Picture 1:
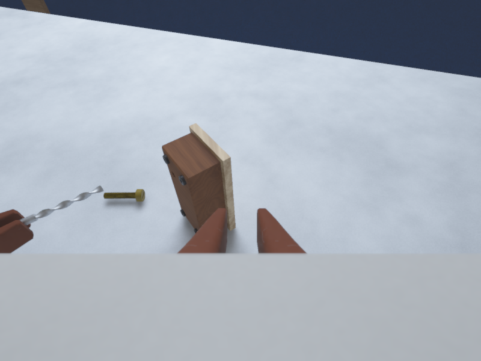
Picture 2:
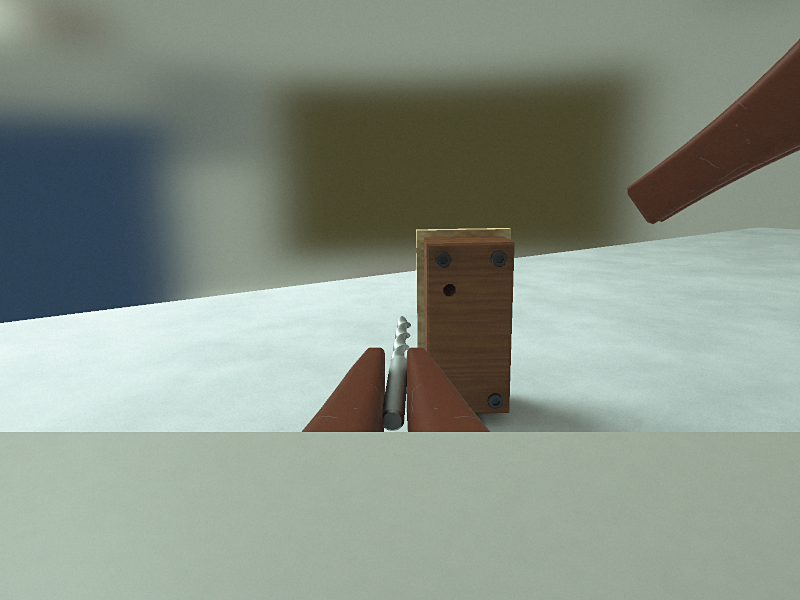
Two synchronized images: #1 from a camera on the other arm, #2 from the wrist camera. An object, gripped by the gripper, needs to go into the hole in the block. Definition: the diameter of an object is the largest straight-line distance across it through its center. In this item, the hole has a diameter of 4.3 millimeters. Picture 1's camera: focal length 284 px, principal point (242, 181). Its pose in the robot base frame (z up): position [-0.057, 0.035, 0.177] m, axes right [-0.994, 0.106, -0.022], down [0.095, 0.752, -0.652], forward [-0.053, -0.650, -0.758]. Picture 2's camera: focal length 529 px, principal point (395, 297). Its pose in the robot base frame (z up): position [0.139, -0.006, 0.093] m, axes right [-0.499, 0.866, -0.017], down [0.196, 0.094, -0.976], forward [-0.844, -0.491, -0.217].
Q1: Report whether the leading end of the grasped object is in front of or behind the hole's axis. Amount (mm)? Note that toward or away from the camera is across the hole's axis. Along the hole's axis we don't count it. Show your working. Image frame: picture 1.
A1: Picture 1: leading end at (102, 188), hole at (173, 174)
Picture 2: leading end at (404, 321), hole at (449, 290)
Let g be the gap along the axis, d the offset away from picture 1's camera, and s the offset downward in picture 1
s ≈ -10.7 mm
In picture 1 it looks 38.4 mm out along the axis: 0.98 g + 0.18 d + 0.01 s = 38.4
In picture 2 it looks -15.3 mm across the axis (right is positive): -0.94 d + 0.33 s = -15.3
Solving: g = 37.0 mm, d = 12.5 mm
=> 12.5 mm behind
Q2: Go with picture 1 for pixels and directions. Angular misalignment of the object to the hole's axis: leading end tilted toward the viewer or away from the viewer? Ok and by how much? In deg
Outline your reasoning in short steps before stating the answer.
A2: Leading end at (102, 188)
30 mm back along its center line: (45, 212)
If it were straight, that would be at (46, 214)
The difference has a component of 0.5 px away from the viewer
At about 0.46 px/mm, that's 0.5 / 0.46 = 1.1 mm
Its tail end leans asin(1.1 / 30) = 2° that way, so its leading end points toward the viewer
=> 2° toward
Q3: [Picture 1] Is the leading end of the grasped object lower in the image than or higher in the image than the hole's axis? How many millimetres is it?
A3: 10.7 mm higher
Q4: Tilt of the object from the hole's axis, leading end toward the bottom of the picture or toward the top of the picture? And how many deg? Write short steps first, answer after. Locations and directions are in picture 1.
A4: Leading end at (102, 188)
30 mm back along its center line: (45, 212)
If it were straight, that would be at (46, 214)
The difference has a component of 1.9 px toward the top of the picture
At about 1.93 px/mm, that's 1.9 / 1.93 = 1.0 mm
Its tail end leans asin(1.0 / 30) = 2° that way, so its leading end points toward the bottom of the picture
=> 2° down
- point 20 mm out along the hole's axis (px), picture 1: (141, 190)
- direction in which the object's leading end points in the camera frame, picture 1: [0.84, -0.43, 0.34]
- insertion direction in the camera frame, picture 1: [0.81, -0.46, 0.37]
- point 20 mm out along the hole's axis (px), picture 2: (455, 303)
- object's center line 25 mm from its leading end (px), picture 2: (400, 349)
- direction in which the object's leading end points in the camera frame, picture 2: [0.05, -0.22, 0.97]
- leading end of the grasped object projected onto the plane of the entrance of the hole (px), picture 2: (402, 294)
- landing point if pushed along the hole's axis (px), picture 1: (161, 160)
